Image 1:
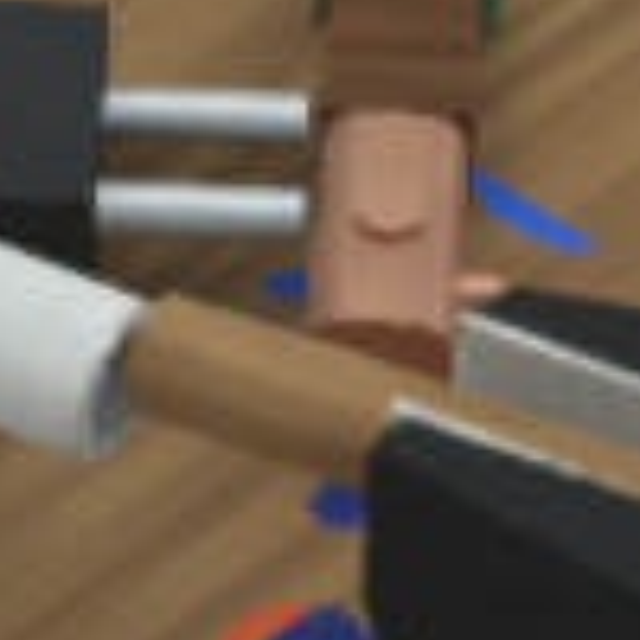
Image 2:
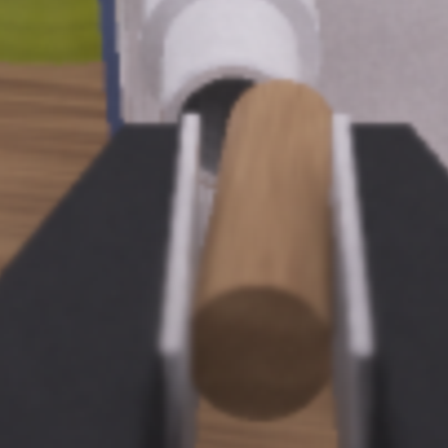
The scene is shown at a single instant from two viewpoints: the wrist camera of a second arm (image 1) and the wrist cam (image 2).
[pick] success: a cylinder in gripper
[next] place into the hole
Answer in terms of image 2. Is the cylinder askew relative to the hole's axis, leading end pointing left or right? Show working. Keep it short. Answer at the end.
Leading end at [281, 130]
30 mm back along its center line: [266, 274]
If it were straight, that would be at [298, 332]
The difference has a component of 29.4 px left
At about 16.46 px/mm, that's 29.4 / 16.46 = 1.8 mm
Its rear end leans asin(1.8 / 30) = 3° that way, so its leading end points right
Answer: Right
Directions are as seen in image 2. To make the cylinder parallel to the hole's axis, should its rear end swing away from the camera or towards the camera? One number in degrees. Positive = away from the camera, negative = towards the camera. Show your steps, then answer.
If it were straight, the cylinder would be seen about 25° from end-on
It's seen about 17° from end-on
Its rear end leans 25 - 17 = 8° towards the camera, so its leading end points away from the camera
Answer: 8
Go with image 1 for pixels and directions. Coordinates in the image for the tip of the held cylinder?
[158, 354]
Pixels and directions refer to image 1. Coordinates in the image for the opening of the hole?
[121, 384]
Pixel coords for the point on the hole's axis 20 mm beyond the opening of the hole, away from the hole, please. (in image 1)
[392, 494]
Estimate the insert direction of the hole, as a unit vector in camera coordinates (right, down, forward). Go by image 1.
[-0.87, -0.26, 0.42]
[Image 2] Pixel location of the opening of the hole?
[232, 127]
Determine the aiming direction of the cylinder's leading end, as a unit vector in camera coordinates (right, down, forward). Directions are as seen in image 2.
[0.08, -0.31, 0.95]
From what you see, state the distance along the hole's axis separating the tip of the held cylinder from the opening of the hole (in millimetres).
0.7
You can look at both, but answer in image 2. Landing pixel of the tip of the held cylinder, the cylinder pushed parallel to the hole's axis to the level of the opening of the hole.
[281, 126]
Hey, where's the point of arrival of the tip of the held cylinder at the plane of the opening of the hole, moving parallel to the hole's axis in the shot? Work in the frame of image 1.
[148, 350]
